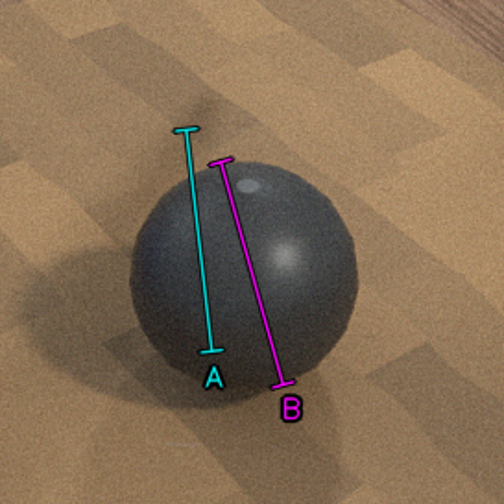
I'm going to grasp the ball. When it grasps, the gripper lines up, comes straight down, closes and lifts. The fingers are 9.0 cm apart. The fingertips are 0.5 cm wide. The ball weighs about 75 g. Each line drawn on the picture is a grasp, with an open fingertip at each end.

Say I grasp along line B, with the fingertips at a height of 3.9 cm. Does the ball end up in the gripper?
Yes.
